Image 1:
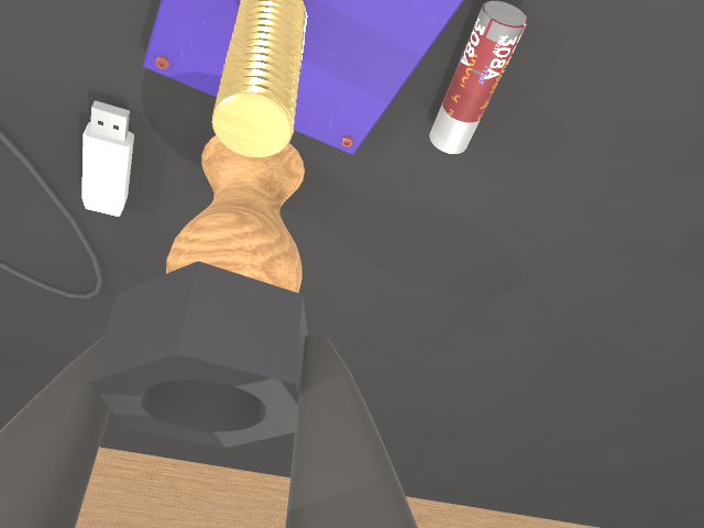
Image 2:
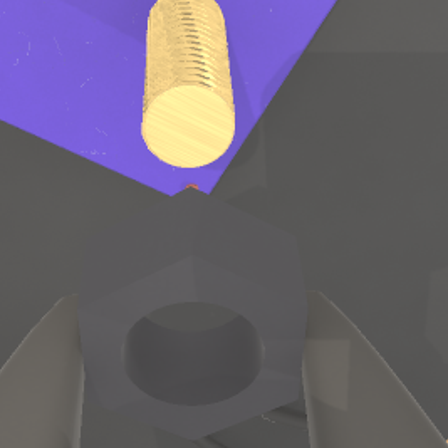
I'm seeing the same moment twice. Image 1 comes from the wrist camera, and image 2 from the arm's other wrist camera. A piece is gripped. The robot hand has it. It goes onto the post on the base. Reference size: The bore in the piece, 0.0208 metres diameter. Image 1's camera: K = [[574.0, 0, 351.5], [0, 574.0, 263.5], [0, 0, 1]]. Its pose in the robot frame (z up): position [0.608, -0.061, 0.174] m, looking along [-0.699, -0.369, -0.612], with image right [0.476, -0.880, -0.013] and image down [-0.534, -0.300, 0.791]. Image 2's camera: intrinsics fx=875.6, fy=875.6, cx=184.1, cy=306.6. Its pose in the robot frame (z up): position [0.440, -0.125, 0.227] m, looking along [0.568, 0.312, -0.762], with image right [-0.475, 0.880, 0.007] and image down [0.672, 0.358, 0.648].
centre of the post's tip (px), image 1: (252, 128)
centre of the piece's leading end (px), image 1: (220, 321)
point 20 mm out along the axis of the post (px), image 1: (241, 188)
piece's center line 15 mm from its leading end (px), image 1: (206, 396)
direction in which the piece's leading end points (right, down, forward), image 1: [0.01, -0.79, 0.61]
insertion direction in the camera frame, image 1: [0.01, -0.79, 0.61]
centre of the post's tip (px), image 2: (188, 129)
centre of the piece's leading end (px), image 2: (191, 283)
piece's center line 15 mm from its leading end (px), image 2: (192, 347)
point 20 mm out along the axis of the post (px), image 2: (189, 181)
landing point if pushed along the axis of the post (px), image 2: (188, 122)
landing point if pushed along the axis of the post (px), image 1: (253, 134)
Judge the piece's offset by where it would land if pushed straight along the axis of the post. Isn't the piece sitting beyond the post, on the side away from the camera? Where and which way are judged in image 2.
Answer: No
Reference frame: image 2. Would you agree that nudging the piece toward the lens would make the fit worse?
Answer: Yes
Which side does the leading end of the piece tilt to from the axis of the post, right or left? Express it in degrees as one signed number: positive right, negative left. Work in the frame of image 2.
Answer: 0
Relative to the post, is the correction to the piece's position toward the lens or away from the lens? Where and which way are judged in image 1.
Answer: Toward the lens
